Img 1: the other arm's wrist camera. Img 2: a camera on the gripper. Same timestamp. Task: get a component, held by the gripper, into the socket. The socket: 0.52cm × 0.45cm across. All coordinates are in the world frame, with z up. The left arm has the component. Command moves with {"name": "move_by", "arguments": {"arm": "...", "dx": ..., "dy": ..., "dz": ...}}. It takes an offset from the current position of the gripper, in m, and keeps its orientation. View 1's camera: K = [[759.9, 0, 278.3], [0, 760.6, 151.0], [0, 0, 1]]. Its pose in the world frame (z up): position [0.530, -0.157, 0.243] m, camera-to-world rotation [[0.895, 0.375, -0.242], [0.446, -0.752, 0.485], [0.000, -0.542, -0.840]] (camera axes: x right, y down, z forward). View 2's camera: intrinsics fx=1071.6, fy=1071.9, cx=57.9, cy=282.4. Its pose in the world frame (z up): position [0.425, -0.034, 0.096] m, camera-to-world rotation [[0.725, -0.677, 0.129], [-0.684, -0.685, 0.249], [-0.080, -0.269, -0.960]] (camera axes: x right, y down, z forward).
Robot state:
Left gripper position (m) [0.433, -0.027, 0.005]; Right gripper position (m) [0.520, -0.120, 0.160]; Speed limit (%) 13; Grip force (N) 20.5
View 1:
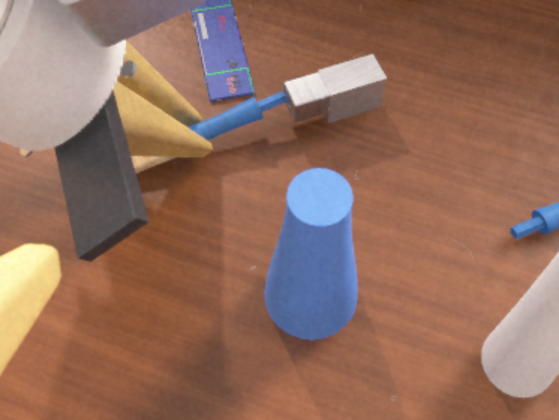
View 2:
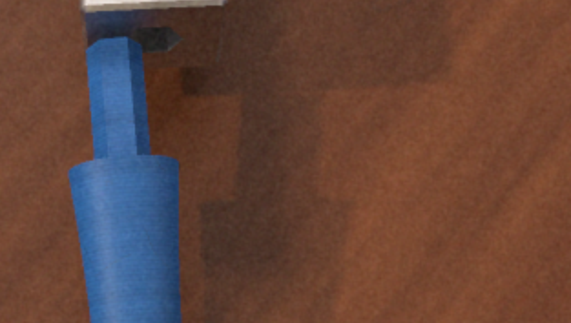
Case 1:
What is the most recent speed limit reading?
13%

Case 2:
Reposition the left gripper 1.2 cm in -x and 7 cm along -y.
{"name": "move_by", "arguments": {"arm": "left", "dx": -0.012, "dy": -0.070, "dz": 0.000}}
